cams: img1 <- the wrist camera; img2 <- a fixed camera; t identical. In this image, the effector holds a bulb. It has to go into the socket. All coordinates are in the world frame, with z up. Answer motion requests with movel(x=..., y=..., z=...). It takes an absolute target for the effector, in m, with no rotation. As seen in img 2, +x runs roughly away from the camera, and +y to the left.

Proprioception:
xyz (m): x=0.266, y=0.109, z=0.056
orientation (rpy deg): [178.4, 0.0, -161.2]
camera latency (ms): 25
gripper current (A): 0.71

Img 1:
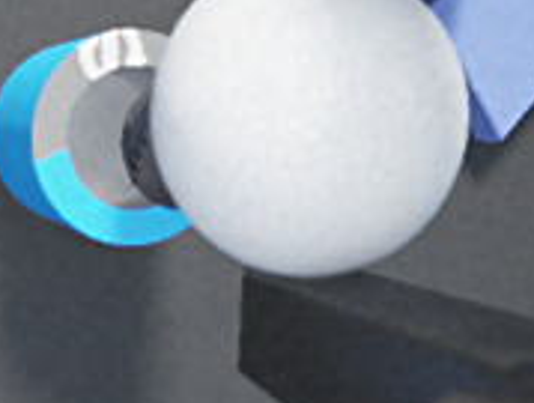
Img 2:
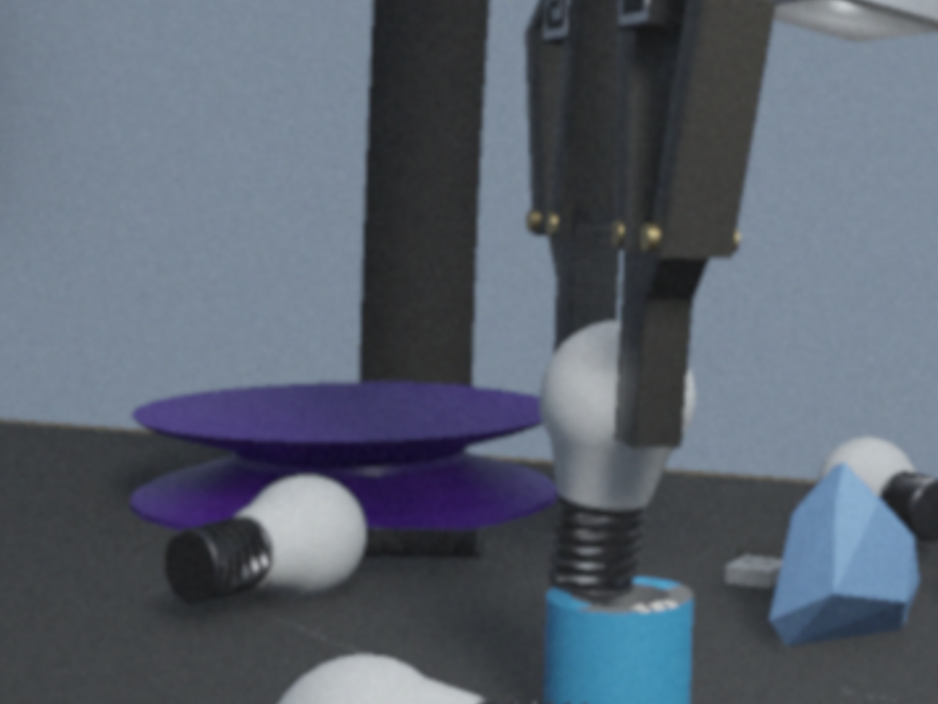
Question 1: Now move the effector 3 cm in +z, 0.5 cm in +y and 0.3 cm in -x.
movel(x=0.263, y=0.114, z=0.086)
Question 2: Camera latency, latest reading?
25 ms
